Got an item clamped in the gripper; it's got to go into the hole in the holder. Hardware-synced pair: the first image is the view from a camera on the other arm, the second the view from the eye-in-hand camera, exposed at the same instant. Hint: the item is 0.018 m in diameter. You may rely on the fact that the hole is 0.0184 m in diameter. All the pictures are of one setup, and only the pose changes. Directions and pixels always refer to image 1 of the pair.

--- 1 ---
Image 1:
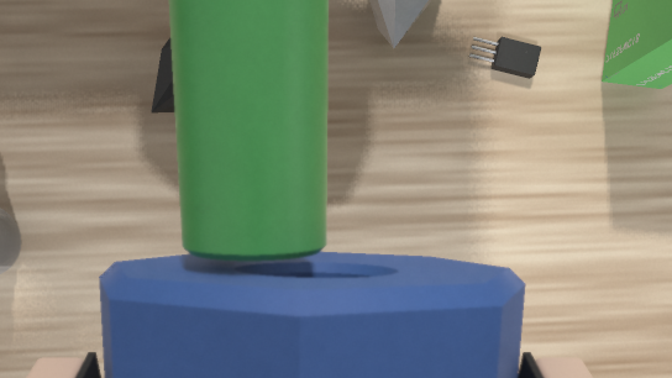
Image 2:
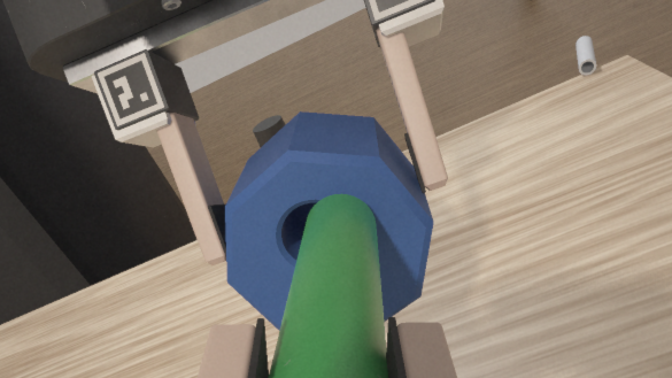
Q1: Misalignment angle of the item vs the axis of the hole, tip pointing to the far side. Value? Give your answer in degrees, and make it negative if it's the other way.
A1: 4

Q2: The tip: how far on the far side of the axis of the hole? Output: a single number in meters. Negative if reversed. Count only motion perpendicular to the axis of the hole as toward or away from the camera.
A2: -0.0011

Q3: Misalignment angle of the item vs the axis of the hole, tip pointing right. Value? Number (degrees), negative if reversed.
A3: 1

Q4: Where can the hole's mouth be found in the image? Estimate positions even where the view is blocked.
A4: (316, 269)

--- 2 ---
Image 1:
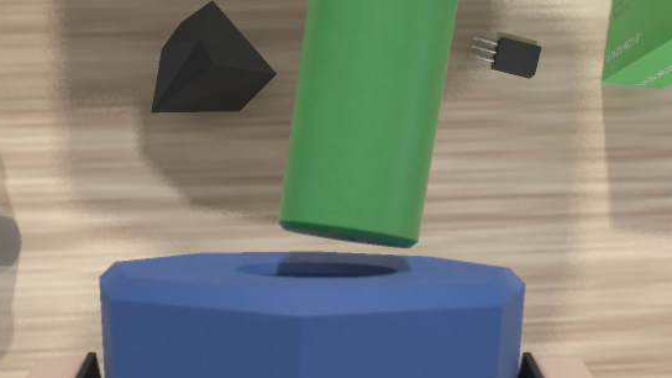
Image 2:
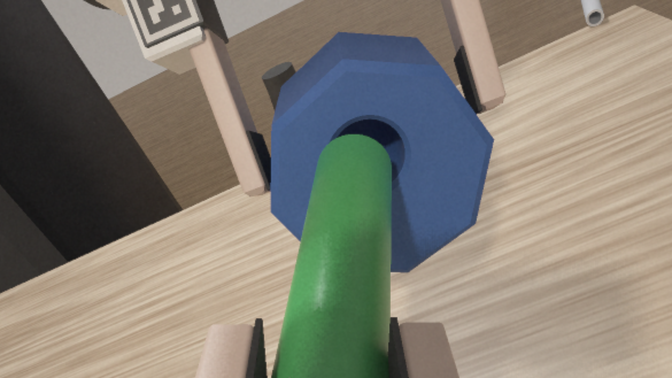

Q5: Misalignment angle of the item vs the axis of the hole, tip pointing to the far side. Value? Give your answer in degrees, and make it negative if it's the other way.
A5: -5

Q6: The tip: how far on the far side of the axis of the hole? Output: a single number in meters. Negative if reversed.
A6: -0.0001

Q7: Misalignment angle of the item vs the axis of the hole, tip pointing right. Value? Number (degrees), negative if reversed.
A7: -7

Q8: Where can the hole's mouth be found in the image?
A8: (316, 269)
